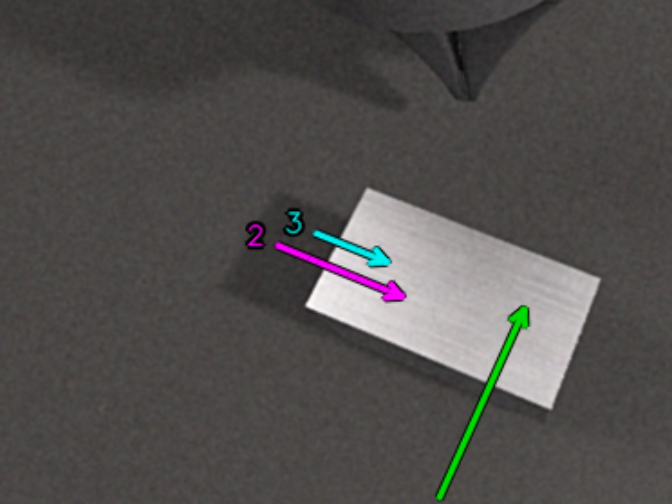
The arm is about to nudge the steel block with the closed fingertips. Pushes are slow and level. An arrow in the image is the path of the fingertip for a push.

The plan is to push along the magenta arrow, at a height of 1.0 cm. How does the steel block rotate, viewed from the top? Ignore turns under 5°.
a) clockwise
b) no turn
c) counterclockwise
b
